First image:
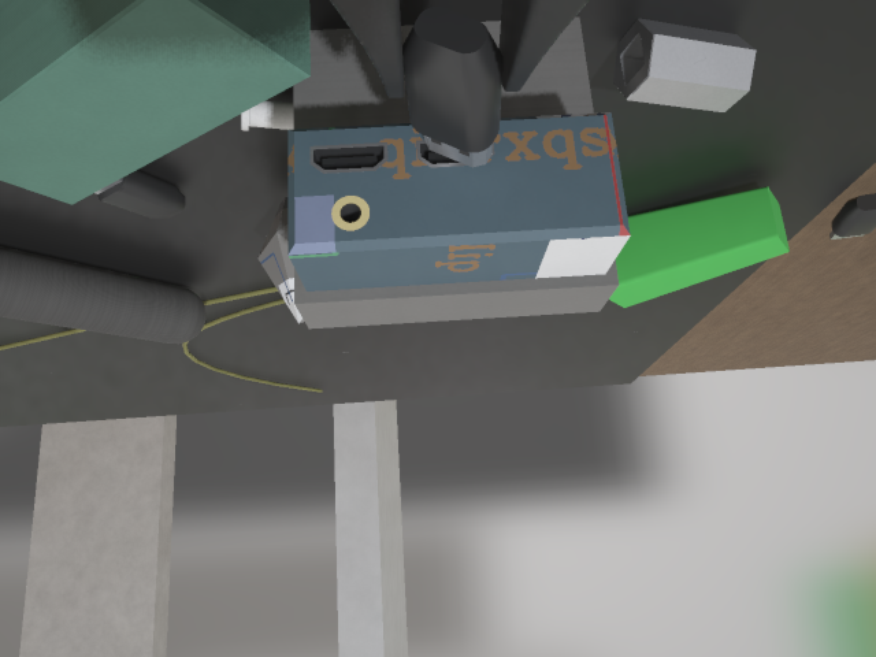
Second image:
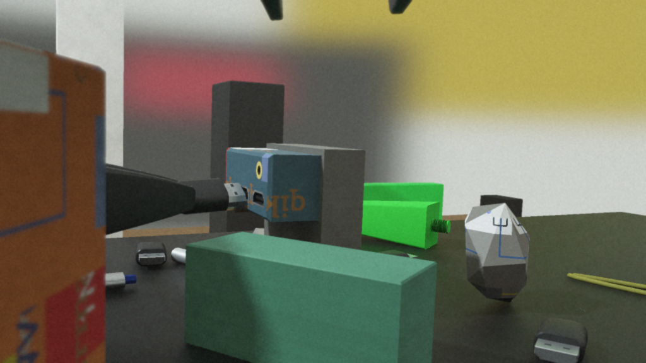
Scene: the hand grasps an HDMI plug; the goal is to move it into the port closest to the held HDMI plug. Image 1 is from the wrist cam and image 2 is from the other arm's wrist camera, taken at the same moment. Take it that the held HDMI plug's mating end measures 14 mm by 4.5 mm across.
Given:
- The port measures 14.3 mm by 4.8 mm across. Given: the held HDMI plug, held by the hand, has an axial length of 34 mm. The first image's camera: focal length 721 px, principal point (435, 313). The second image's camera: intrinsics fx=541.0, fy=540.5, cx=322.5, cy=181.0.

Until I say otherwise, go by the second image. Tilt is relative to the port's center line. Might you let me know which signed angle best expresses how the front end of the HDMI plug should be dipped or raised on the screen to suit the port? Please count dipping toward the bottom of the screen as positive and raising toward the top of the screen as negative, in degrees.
+4°
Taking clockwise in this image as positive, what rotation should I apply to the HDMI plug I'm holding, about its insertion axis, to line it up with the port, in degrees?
-31°
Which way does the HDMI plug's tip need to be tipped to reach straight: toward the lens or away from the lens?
Toward the lens, by 2°.
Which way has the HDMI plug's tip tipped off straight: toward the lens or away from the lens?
Away from the lens, by 2°.
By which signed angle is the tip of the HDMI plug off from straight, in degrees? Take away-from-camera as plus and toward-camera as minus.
+2°
